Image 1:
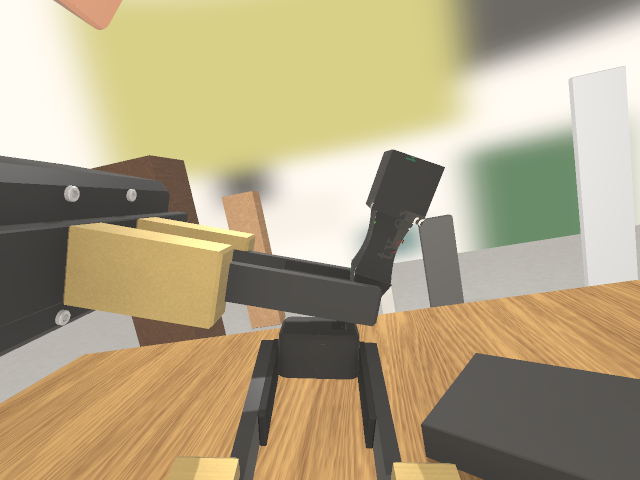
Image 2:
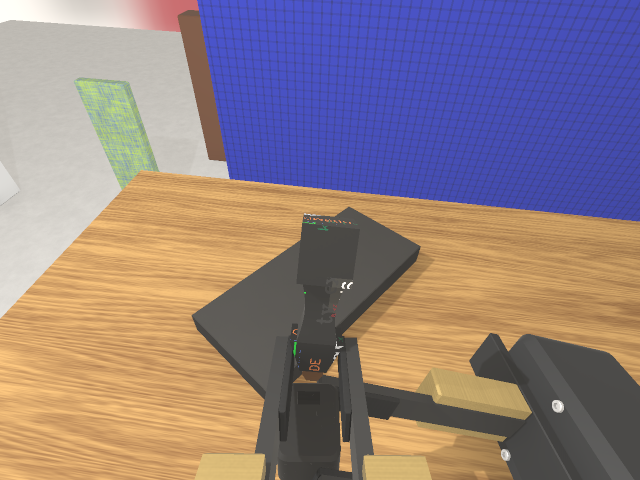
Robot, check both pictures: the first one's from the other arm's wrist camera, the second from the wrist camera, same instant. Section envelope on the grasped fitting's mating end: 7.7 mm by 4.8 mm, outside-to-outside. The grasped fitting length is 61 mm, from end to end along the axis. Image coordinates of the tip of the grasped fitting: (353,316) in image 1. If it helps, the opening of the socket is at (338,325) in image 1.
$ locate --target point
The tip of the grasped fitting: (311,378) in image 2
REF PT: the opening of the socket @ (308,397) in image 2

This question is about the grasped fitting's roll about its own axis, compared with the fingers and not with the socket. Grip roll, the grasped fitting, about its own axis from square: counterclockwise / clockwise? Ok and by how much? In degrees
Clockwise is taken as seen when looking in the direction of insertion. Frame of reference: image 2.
1° counterclockwise

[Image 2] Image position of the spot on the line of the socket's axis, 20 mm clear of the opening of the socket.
(308,361)

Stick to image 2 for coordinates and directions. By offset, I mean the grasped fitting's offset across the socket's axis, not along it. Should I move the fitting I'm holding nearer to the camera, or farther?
I should move it nearer.

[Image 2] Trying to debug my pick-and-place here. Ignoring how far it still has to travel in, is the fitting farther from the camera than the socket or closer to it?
Farther

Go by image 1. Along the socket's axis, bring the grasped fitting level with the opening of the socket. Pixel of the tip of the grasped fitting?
(352,326)

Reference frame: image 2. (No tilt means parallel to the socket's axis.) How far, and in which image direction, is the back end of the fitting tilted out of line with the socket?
5° to the right

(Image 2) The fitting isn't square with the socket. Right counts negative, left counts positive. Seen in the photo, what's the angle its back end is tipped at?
-5°

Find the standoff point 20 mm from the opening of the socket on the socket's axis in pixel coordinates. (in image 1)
(340,274)

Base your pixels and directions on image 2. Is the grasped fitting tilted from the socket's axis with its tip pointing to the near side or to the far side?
near side

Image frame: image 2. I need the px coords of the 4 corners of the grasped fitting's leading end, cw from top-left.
(306,376), (316,377), (316,381), (306,380)

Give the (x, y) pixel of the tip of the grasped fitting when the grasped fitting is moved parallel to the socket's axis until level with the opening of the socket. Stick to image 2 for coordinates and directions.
(311,385)

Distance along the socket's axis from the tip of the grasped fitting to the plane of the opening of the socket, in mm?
4 mm

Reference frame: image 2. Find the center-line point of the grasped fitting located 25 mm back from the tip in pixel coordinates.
(318,319)

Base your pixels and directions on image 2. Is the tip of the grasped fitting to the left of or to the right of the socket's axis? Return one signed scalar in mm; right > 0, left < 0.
1

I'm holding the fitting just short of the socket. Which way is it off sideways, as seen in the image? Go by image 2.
Right.

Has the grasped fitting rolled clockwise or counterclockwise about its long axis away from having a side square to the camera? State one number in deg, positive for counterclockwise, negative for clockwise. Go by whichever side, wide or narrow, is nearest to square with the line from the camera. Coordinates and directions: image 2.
4

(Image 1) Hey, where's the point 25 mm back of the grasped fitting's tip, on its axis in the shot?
(375,256)

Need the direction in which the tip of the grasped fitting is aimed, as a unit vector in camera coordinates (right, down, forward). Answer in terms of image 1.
[-0.31, 0.92, 0.22]

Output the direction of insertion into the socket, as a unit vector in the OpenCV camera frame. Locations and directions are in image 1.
[-0.03, 0.99, 0.14]

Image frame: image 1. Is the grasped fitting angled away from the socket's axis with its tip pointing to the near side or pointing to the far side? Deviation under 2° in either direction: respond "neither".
far side

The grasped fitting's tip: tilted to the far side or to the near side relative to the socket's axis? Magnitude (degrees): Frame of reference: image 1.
4° to the far side
